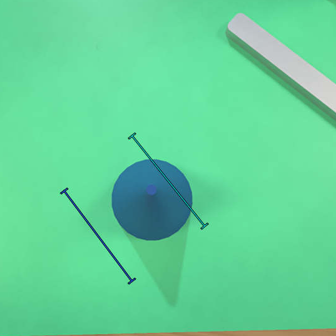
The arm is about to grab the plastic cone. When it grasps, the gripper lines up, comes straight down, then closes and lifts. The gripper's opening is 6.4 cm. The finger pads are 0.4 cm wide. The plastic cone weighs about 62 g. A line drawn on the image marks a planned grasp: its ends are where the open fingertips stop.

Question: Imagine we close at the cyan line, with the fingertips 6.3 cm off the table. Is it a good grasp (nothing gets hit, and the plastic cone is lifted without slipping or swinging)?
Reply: No.
